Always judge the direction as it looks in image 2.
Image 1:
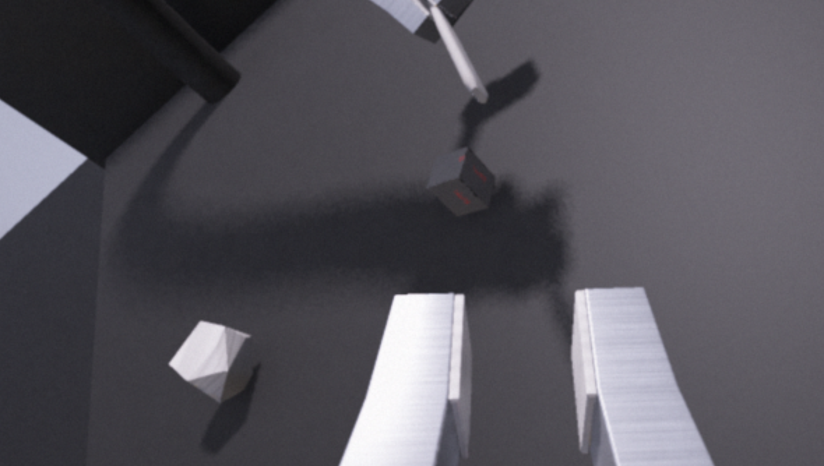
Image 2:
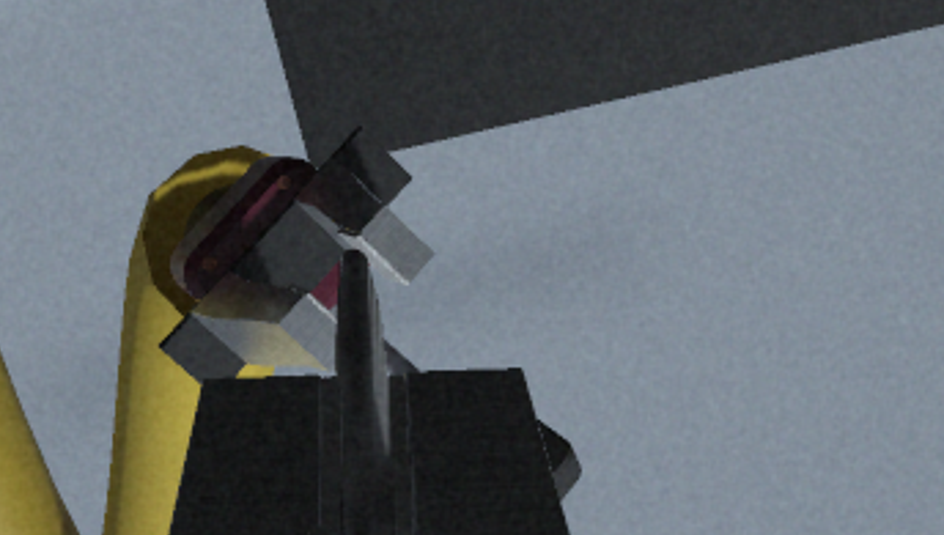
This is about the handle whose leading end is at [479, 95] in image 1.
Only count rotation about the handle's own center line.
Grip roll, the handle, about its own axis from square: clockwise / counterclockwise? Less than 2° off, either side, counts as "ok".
Counterclockwise
